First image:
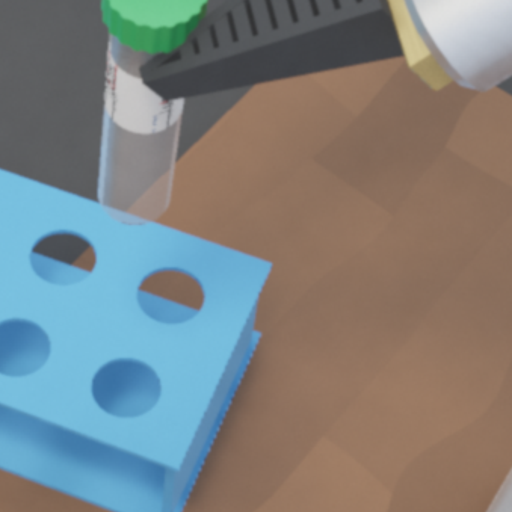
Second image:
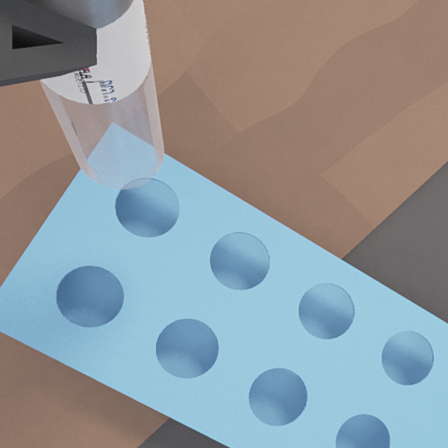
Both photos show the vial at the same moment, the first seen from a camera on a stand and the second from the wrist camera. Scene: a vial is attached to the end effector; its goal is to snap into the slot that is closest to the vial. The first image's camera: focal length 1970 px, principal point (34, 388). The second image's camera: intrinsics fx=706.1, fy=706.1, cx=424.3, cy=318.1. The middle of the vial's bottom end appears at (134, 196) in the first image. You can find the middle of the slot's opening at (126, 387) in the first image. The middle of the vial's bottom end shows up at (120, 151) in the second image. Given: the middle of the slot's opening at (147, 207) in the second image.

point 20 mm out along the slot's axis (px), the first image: (128, 352)
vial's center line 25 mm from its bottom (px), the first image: (139, 144)
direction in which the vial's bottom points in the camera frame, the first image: [-0.01, 0.43, 0.90]
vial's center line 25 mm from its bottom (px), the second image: (106, 102)
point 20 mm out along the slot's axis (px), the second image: (143, 194)
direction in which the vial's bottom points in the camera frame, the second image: [-0.29, 0.15, 0.94]
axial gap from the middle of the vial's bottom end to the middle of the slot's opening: 89 mm
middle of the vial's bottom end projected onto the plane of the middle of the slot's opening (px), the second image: (146, 223)
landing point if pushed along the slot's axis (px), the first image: (124, 371)
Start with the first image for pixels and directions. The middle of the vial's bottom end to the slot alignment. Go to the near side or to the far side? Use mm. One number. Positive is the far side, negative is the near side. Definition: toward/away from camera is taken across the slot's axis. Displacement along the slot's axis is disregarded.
-5
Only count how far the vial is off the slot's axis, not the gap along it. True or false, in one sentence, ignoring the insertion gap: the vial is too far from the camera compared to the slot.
True, it is too far from the camera.
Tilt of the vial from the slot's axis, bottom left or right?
left
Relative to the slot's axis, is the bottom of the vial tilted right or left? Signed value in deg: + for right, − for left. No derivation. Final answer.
-2
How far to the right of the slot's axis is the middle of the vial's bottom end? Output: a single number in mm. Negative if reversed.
-1
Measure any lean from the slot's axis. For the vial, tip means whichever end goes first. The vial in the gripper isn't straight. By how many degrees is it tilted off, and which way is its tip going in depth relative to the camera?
5°, tip away from the camera
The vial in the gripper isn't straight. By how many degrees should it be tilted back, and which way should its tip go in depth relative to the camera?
5°, tip toward the camera
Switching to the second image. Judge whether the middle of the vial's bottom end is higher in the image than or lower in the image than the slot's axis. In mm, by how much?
5 mm lower
